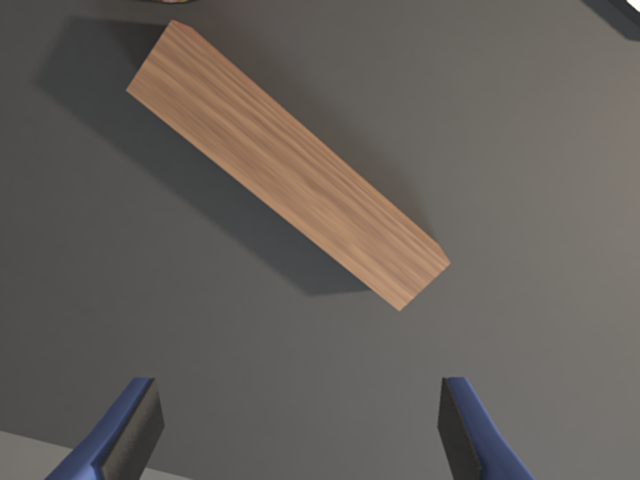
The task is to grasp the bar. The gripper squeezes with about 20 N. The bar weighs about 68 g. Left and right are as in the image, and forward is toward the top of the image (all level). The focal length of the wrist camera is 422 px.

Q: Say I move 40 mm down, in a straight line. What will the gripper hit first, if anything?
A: Nothing
